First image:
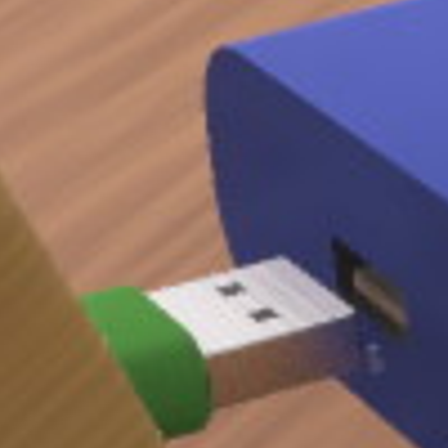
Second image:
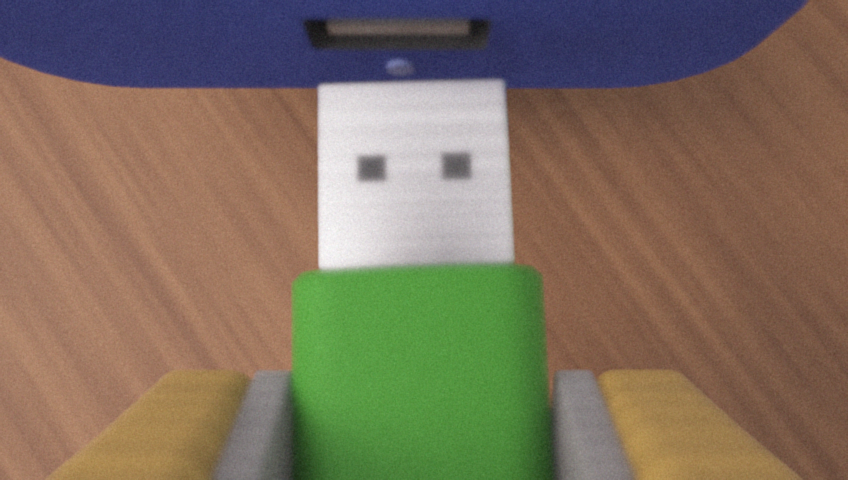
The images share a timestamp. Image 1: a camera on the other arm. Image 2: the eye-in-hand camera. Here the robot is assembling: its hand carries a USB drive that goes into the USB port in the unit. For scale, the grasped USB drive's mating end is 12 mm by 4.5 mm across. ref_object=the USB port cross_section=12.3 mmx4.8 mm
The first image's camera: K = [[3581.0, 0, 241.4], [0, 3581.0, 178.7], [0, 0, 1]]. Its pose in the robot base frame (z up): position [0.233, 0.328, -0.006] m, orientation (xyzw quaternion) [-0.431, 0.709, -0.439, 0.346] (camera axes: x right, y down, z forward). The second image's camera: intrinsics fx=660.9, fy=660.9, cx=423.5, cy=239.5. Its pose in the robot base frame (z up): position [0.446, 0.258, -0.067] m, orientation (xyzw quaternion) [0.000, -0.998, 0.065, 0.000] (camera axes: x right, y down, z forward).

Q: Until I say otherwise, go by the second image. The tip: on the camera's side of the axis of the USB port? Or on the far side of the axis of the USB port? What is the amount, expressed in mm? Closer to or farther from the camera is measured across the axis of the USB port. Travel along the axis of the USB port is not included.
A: 0.1 mm to the camera's side
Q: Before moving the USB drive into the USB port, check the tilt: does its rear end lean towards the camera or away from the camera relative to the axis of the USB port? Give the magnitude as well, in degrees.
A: 1° towards
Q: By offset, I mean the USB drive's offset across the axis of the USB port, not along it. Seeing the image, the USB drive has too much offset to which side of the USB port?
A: The right
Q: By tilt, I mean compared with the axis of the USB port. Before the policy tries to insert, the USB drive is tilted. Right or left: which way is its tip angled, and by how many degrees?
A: Left, 2 degrees
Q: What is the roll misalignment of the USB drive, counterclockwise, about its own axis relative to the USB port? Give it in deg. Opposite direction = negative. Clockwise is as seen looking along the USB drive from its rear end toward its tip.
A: 0
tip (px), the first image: (323, 311)
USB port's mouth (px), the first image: (369, 292)
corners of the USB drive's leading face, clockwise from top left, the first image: (284, 254), (358, 310), (364, 369), (290, 312)
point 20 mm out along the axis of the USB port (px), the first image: (109, 365)
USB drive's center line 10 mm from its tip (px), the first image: (194, 347)
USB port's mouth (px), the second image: (397, 35)
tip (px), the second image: (412, 92)
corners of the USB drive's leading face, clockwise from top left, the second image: (316, 82), (506, 77), (498, 101), (327, 106)
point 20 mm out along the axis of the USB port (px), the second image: (396, 333)
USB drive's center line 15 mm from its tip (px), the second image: (418, 318)
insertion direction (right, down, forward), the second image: [0.00, -0.99, 0.13]
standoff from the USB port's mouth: 4.1 mm
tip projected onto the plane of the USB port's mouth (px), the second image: (412, 34)
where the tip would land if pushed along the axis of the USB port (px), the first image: (375, 296)
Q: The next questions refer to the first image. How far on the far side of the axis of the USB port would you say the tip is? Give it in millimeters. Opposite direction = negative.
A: -0.9
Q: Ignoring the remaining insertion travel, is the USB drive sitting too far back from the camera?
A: No.
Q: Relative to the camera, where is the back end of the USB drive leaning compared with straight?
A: Toward the camera
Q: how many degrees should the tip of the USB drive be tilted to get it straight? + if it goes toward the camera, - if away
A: +2°
